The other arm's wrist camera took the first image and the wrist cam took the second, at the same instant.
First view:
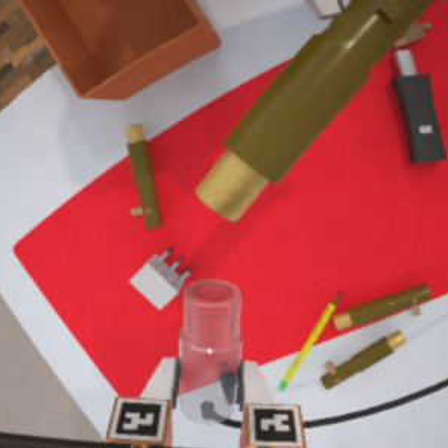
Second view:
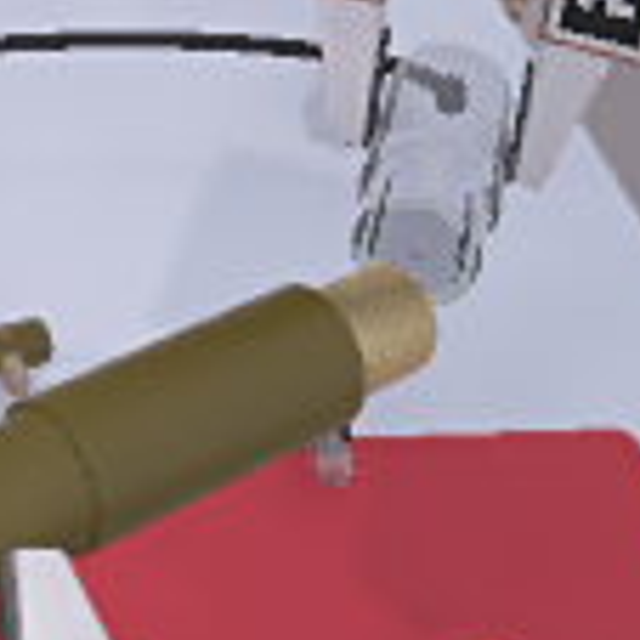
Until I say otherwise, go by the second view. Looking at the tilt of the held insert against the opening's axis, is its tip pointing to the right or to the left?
Right

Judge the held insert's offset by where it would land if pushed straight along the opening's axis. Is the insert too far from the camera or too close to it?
Too close to the camera, by 9.4 mm.

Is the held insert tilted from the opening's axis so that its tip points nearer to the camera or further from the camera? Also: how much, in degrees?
Nearer, 3°

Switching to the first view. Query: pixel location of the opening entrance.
(212, 291)

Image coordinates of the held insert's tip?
(215, 205)

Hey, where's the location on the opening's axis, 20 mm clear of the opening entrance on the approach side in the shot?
(215, 231)

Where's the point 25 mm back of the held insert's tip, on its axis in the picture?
(276, 131)

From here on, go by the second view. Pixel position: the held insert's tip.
(398, 316)

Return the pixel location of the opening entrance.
(416, 252)

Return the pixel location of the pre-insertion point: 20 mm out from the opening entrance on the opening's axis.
(396, 331)

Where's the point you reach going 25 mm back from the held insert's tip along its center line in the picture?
(243, 389)

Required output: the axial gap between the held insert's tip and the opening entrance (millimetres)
30.8 mm

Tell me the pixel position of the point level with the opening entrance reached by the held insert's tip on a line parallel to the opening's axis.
(428, 193)

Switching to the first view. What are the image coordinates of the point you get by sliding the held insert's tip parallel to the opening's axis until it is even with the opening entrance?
(212, 306)
